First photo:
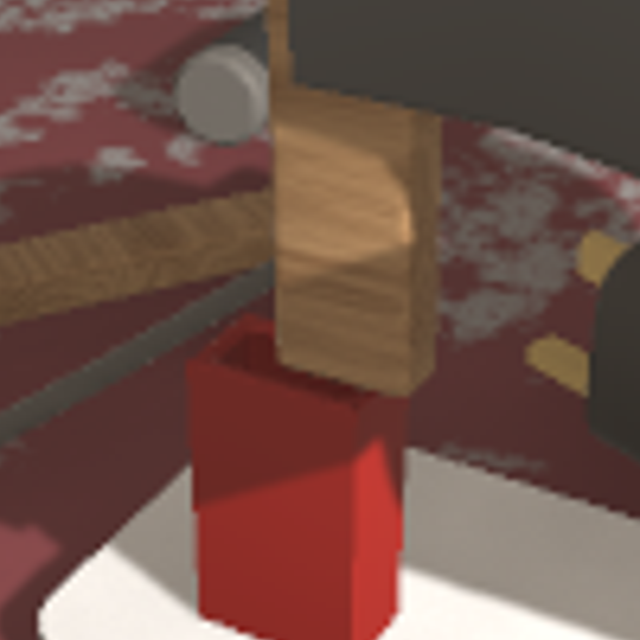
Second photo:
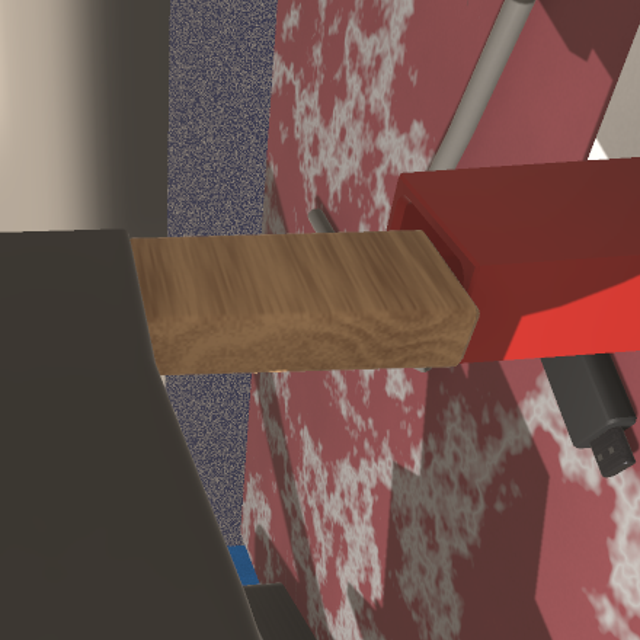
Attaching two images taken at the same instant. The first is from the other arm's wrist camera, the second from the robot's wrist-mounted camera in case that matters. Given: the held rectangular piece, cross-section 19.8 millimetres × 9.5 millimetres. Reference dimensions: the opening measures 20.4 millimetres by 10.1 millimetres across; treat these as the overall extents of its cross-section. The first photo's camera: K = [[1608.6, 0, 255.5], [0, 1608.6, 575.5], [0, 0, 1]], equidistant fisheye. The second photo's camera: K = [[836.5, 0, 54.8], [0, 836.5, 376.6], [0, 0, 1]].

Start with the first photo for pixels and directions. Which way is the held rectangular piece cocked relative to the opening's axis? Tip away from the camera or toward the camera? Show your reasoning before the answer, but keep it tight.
Tip at (356, 369)
30 mm back along its center line: (355, 156)
If it were straight, that would be at (359, 160)
The difference has a component of 3.8 px away from the camera
At about 3.29 px/mm, that's 3.8 / 3.29 = 1.2 mm
Its rear end leans asin(1.2 / 30) = 2° that way, so its tip points toward the camera
Answer: toward
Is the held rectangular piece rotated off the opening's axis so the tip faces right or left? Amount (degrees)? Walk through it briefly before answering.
Tip at (356, 369)
30 mm back along its center line: (355, 156)
If it were straight, that would be at (359, 160)
The difference has a component of 4.1 px left
At about 8.21 px/mm, that's 4.1 / 8.21 = 0.5 mm
Its rear end leans asin(0.5 / 30) = 1° that way, so its tip points right
Answer: right, 1 degree
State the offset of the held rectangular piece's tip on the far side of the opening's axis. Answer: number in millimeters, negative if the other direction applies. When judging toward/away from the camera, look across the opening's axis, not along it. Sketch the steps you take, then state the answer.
The first photo: tip at (356, 369), opening at (298, 358)
The second photo: tip at (443, 295), opening at (421, 264)
Let g be the gap along the axis, d the offset away from the first photo's camera, and s the offset to the right in the first photo
s ≈ 7.6 mm
In the first photo it looks -1.5 mm out along the axis: 0.86 g + 0.52 d - 0.01 s = -1.5
In the second photo it looks 4.2 mm across the axis (down is positive): -1.0 d + 0.09 s = 4.2
Solving: g = 0.5 mm, d = -3.5 mm
Answer: -3.5
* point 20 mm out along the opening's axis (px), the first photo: (297, 223)
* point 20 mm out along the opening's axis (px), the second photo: (278, 274)
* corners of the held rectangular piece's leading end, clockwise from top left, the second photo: (426, 234), (480, 312), (461, 361), (411, 281)
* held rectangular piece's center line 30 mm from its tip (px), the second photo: (215, 302)
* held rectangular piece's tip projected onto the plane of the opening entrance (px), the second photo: (447, 295)
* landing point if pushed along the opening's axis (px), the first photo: (356, 373)
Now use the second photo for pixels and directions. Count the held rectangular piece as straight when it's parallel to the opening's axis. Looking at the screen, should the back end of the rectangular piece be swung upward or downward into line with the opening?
downward
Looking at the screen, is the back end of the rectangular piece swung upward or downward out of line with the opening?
upward
